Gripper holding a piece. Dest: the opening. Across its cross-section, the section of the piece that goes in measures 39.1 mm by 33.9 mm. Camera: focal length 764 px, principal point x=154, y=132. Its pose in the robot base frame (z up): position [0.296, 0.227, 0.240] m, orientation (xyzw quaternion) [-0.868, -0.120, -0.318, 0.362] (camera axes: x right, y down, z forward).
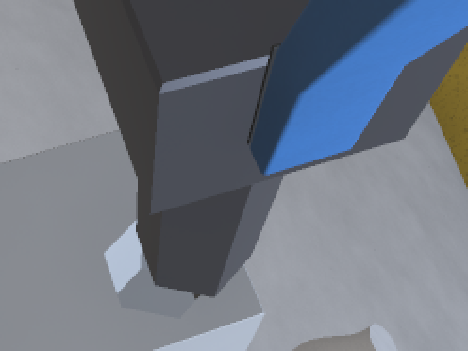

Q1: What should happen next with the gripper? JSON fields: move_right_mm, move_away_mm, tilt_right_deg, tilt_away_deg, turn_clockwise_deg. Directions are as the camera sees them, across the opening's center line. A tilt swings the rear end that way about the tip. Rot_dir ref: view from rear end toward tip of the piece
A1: {"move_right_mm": -10.2, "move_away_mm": -5.2, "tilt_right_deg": -1, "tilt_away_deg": 0, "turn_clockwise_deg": 0}
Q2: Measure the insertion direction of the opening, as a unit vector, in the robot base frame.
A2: [0.60, 0.26, -0.75]
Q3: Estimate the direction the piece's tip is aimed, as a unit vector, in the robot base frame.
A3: [0.60, 0.26, -0.76]
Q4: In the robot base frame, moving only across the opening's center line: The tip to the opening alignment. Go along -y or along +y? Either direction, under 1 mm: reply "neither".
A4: -y
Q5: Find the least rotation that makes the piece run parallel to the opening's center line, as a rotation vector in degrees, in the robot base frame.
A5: [0, -1, 0]
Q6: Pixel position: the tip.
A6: x=193, y=243
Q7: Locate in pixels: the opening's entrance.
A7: x=160, y=264
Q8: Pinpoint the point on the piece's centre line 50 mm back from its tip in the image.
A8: x=207, y=176
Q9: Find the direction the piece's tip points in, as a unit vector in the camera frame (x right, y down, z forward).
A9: [-0.03, 0.49, 0.87]
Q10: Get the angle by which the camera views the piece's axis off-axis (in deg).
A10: 22°
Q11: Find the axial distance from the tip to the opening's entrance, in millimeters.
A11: 10.6 mm
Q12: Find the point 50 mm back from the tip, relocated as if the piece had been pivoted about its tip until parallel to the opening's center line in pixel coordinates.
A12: x=205, y=176
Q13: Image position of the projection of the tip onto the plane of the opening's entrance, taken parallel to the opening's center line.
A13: x=191, y=254
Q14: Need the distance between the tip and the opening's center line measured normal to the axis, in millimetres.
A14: 11.5 mm
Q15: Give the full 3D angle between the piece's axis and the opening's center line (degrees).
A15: 1°
